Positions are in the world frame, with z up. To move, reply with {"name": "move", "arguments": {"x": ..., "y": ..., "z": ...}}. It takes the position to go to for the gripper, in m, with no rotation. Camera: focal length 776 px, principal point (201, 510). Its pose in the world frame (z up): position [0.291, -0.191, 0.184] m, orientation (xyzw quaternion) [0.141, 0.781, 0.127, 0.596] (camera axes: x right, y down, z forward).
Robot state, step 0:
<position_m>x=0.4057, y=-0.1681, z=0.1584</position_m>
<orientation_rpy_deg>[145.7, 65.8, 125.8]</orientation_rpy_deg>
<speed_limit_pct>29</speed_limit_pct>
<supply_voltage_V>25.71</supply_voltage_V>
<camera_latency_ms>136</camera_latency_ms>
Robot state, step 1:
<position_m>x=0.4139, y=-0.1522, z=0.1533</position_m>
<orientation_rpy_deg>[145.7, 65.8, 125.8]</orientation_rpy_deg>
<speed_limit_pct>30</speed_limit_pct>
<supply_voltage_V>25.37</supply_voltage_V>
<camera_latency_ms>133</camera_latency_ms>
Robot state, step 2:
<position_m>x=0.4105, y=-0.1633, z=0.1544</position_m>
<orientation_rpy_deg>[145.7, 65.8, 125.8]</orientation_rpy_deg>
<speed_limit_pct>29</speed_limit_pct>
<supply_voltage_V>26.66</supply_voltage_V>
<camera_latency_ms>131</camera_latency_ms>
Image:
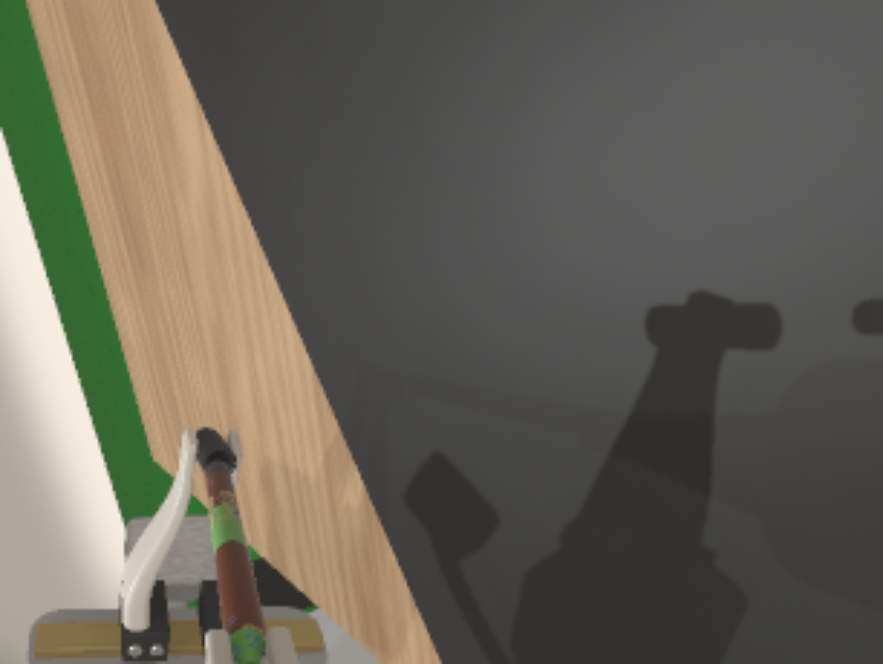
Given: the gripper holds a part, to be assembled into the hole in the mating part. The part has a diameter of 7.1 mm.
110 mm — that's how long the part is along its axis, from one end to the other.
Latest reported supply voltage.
26.66 V

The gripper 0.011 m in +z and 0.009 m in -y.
{"name": "move", "arguments": {"x": 0.4105, "y": -0.1723, "z": 0.1654}}

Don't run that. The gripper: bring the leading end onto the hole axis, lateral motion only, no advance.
{"name": "move", "arguments": {"x": 0.4106, "y": -0.1613, "z": 0.1519}}

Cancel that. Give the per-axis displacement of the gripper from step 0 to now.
x=0.0048, y=0.0048, z=-0.0040
